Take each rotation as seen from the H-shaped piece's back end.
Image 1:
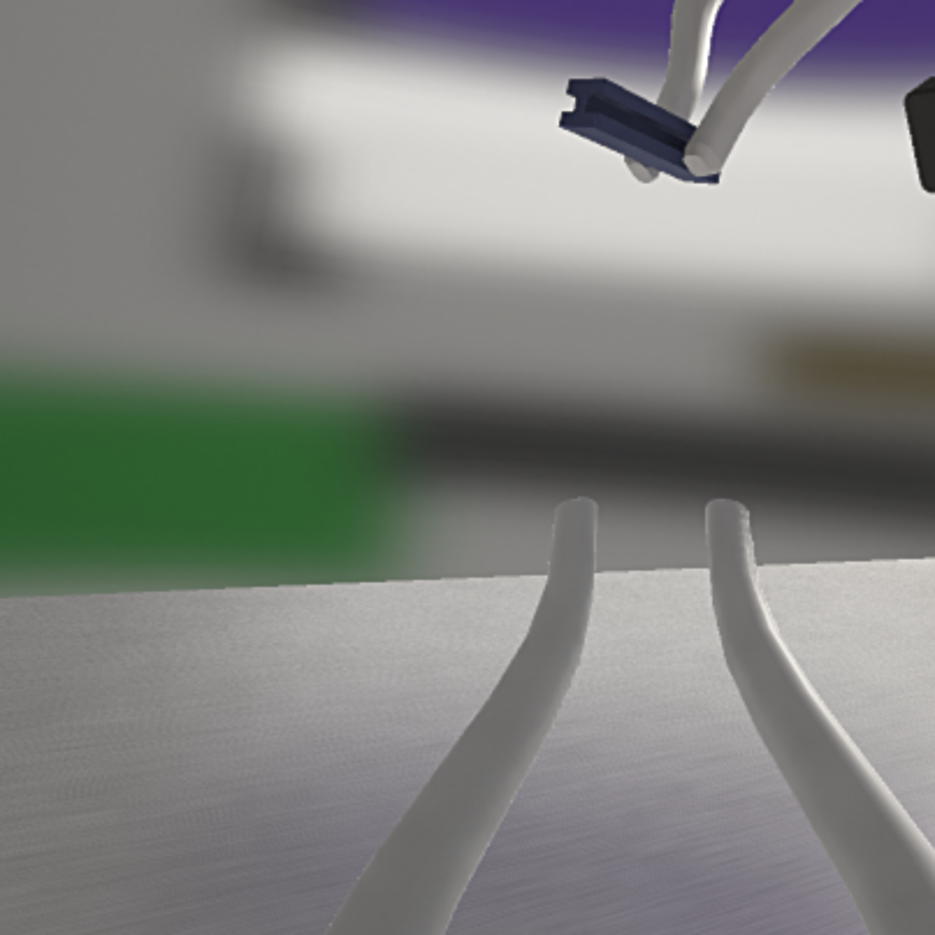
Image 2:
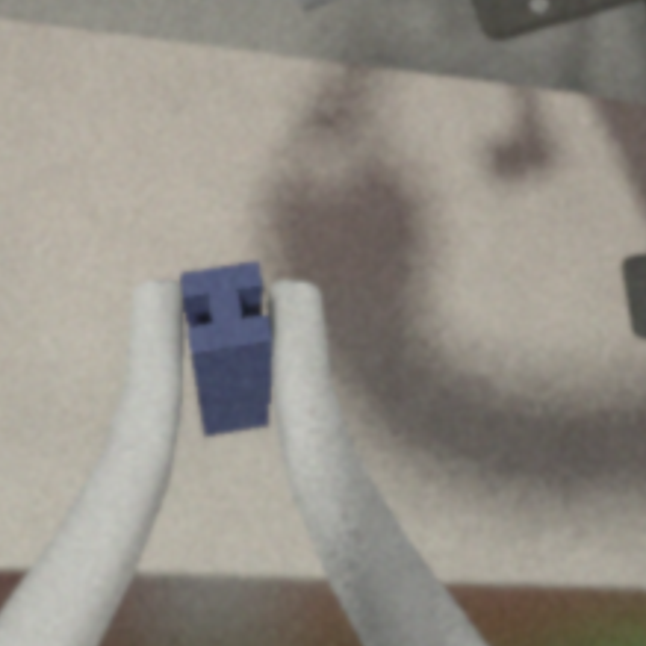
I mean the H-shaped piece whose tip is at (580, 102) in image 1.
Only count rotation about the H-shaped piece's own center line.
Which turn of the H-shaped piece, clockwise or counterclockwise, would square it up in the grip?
Clockwise
